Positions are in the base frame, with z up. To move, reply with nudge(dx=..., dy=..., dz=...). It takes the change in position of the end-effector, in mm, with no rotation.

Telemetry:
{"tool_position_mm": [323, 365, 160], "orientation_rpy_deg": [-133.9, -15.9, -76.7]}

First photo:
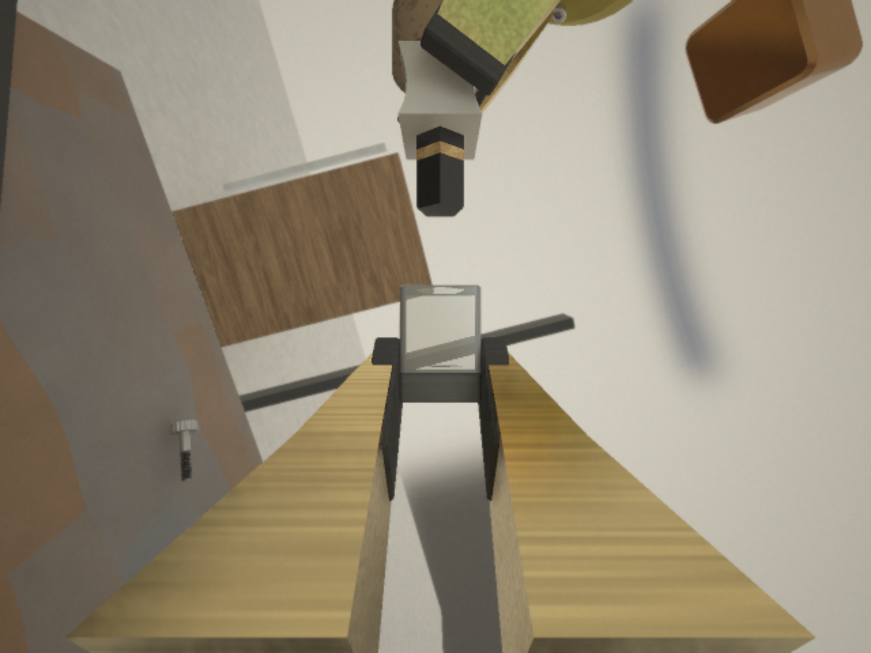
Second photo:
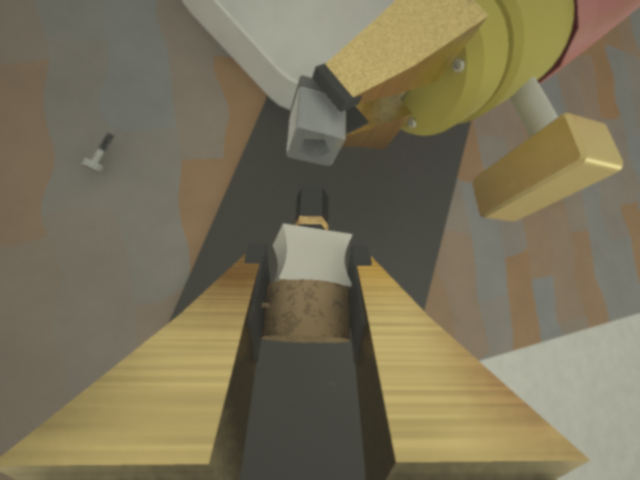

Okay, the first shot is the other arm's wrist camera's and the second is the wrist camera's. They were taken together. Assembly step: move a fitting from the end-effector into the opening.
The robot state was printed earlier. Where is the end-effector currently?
[323, 365, 160]
